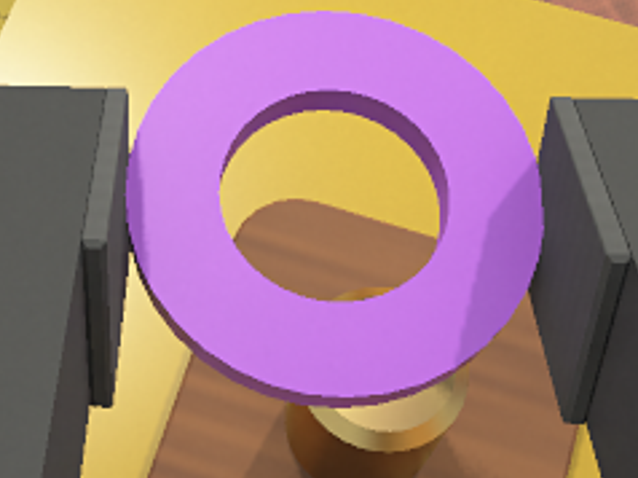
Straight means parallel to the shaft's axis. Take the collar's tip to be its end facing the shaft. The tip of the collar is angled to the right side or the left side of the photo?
It is angled to the left side.
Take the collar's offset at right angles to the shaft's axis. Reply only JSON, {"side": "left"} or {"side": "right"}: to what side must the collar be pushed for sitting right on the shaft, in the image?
{"side": "right"}
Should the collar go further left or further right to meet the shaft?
right
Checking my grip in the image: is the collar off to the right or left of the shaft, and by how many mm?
Left, 10.8 mm
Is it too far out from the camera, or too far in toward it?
Too far out from the camera, 2.9 mm.
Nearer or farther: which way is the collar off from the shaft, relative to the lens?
Farther
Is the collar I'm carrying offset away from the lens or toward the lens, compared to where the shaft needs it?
It's offset away from the lens.
